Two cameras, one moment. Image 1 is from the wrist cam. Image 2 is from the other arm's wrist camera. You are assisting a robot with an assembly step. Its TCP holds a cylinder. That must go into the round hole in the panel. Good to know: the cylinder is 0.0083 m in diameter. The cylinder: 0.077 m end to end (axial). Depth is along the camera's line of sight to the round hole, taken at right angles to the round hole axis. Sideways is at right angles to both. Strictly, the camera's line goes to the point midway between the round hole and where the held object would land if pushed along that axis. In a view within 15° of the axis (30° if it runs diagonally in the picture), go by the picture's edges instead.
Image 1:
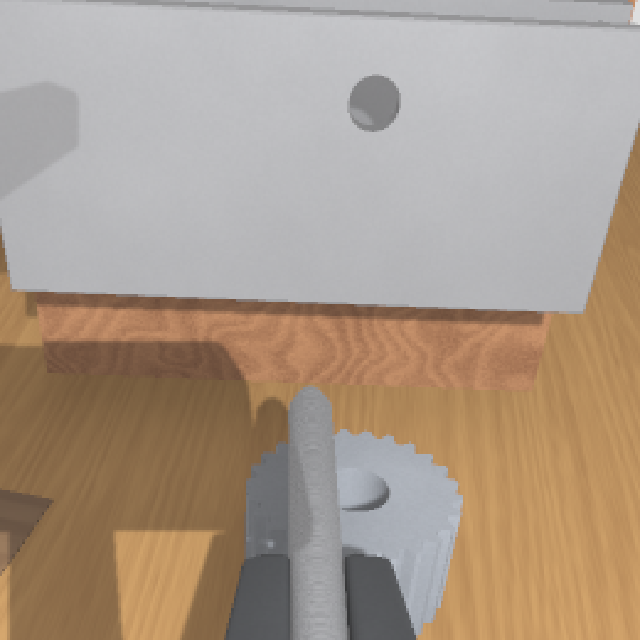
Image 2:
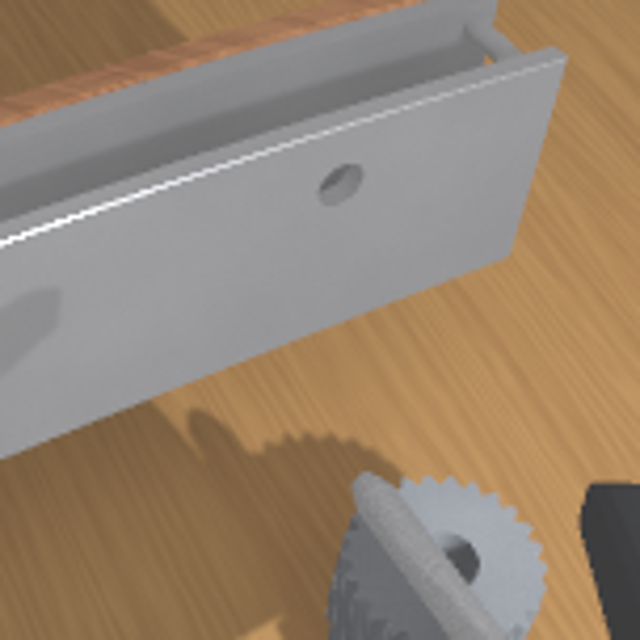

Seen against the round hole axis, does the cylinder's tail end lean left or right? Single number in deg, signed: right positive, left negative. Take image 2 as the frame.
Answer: 0.0
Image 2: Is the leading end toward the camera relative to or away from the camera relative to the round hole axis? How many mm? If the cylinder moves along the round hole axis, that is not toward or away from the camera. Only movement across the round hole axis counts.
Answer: away, 31.8 mm
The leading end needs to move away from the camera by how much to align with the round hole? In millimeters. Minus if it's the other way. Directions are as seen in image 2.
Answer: -31.8
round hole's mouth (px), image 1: (374, 104)
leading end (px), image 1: (309, 396)
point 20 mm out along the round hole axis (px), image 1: (382, 138)
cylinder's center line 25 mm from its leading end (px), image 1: (312, 472)
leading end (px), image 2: (361, 479)
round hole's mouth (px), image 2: (340, 184)
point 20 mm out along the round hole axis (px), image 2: (405, 256)
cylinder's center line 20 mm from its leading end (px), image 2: (420, 559)
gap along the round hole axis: 32.7 mm
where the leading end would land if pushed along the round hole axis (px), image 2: (271, 361)
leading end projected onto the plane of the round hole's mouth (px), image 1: (306, 318)
